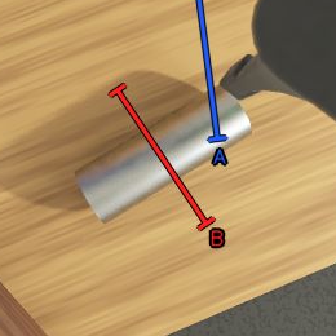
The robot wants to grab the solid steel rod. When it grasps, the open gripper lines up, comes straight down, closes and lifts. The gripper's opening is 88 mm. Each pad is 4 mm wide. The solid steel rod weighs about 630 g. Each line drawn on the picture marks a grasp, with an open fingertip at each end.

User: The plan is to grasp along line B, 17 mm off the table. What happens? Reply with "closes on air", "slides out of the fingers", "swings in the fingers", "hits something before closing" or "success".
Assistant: success
